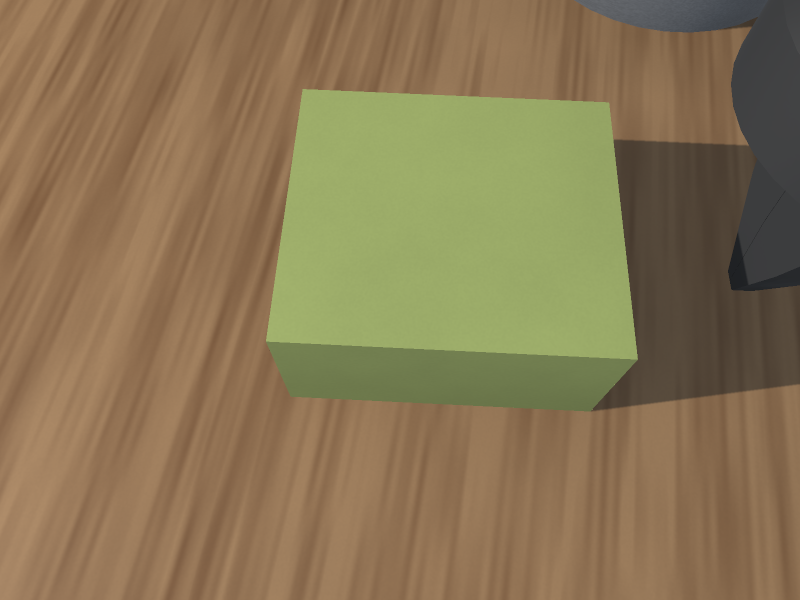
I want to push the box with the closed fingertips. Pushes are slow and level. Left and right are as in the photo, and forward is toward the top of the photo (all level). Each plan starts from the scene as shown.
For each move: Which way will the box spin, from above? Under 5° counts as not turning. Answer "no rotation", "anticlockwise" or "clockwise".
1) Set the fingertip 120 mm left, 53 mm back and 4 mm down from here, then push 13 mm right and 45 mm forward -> clockwise
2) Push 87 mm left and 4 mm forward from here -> no rotation
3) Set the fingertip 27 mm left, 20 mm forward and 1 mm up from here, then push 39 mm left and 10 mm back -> no rotation
